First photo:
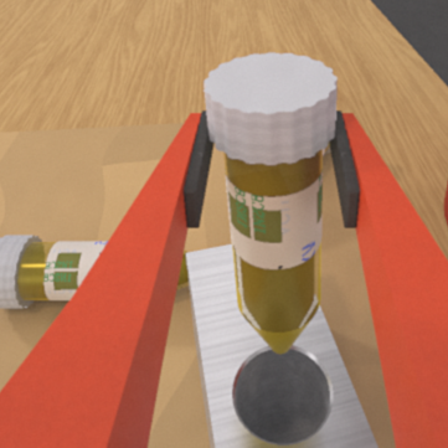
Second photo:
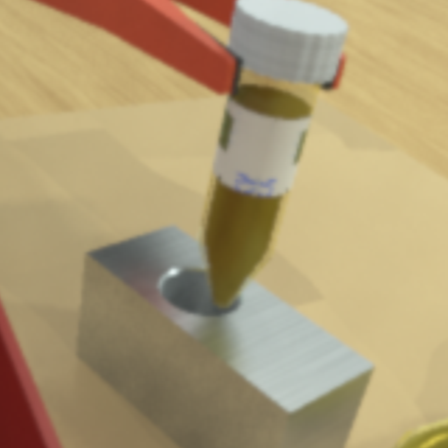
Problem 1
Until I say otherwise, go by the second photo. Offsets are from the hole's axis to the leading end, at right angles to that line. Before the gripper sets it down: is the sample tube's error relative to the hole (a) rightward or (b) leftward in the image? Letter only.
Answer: a

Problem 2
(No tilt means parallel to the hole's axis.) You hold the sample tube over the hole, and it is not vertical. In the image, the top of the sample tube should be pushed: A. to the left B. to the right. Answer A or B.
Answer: A

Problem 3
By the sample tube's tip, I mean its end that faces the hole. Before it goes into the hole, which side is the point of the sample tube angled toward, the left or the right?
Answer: It's angled toward the left.

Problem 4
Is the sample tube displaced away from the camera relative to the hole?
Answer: No

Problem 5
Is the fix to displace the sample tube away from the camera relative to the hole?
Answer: Yes

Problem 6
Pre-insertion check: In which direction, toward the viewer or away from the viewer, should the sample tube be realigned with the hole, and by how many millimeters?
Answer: Away from the viewer, 9 mm
